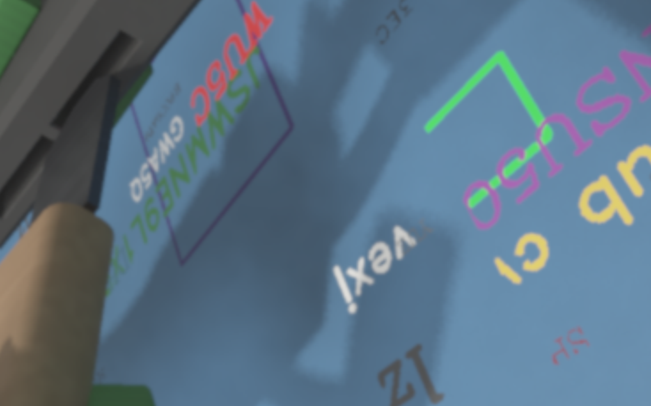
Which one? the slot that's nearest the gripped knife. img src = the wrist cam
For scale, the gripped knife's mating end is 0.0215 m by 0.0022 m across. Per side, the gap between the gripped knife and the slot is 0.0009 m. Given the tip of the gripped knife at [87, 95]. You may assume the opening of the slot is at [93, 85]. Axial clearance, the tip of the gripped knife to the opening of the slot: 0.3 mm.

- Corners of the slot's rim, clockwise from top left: [121, 31], [139, 41], [68, 133], [51, 124]
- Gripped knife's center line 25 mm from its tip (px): [69, 179]
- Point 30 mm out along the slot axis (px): [94, 195]
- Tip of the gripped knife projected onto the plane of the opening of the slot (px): [87, 94]
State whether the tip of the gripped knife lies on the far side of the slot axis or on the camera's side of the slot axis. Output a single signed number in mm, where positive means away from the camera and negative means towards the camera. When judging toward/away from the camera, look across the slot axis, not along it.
1.9
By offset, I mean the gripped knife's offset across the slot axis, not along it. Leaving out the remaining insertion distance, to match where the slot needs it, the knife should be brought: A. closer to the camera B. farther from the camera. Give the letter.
A
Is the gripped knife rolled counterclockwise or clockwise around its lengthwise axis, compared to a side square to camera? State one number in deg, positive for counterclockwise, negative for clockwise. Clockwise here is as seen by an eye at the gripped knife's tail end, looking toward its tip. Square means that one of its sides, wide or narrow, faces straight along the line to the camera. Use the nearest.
-23
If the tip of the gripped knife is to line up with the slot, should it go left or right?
Right
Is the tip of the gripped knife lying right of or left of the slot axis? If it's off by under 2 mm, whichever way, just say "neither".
neither
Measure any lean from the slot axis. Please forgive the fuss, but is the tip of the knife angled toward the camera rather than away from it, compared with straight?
No
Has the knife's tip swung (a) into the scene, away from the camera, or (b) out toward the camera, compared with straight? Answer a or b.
a
